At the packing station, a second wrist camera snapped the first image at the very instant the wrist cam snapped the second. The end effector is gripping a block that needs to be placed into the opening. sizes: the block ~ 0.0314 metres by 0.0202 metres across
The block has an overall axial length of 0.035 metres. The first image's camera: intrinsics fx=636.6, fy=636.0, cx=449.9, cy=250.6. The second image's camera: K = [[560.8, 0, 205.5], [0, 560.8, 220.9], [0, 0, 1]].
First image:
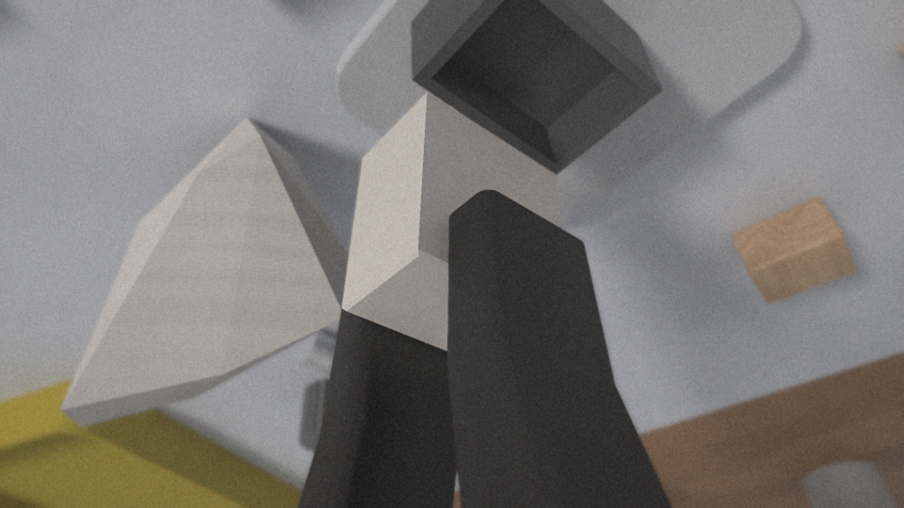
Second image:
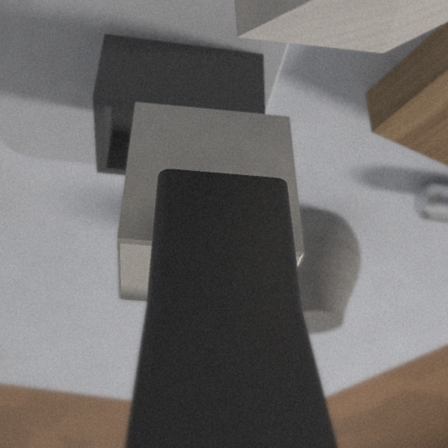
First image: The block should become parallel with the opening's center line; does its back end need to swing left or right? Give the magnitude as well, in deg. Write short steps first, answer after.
Leading end at (460, 164)
10 mm back along its center line: (460, 203)
If it were straight, that would be at (463, 200)
The difference has a component of 4.0 px left
At about 5.48 px/mm, that's 4.0 / 5.48 = 0.7 mm
Its back end leans asin(0.7 / 10) = 4° that way, so its leading end points right
Answer: 4° right

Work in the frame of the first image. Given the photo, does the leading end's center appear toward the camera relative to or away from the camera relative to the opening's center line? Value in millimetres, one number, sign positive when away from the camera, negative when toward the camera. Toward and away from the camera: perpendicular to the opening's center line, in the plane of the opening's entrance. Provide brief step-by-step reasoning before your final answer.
The first image: leading end at (460, 164), opening at (539, 85)
The second image: leading end at (207, 142), opening at (174, 146)
Let g be the gap along the axis, d the offset away from the first image's camera, and s the offset to the right in the first image
s ≈ -17.4 mm
In the first image it looks 10.2 mm out along the axis: 0.59 g + 0.8 d + 0.09 s = 10.2
In the second image it looks -1.5 mm out along the axis: 0.77 g - 0.42 d + 0.48 s = -1.5
Solving: g = 12.1 mm, d = 5.8 mm
Answer: +5.8

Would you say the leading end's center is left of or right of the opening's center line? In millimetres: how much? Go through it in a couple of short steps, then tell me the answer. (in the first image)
Leading end at (460, 164), opening at (539, 85)
Gap along the axis ≈ 11.9 mm
Pushed straight in, it lands at (457, 125)
Its miss has a component of 88.0 px left
Scale that way ≈ 5.06 px/mm
Offset = 88.0 / 5.06 = 17.4 mm
Answer: 17.4 mm left

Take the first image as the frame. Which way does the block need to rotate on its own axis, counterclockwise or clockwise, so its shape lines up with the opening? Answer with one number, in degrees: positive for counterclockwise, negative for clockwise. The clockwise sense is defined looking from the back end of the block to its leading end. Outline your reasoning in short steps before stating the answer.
Across its leading end, its midline runs from (395, 126) to (517, 197)
Matched to the opening, that would run from (397, 124) to (516, 198)
So it's rolled about 1° counterclockwise
Answer: -1

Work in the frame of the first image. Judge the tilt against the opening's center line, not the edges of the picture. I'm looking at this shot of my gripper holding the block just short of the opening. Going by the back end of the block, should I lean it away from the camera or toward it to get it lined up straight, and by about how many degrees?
Toward the camera, 3°

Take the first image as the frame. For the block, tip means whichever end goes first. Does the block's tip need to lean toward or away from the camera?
It needs to lean away from the camera.

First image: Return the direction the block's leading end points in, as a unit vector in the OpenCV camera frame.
[0.01, -0.80, 0.60]

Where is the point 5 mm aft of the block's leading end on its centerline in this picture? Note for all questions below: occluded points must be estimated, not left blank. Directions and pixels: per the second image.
(207, 159)

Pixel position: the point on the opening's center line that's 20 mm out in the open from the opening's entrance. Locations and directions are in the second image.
(169, 213)

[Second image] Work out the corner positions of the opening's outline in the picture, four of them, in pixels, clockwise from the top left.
(104, 106), (252, 123), (234, 181), (106, 167)

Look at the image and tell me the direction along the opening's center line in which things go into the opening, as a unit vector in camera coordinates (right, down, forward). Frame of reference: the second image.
[0.03, -0.85, 0.53]

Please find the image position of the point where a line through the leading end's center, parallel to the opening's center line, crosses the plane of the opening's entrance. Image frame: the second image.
(209, 102)
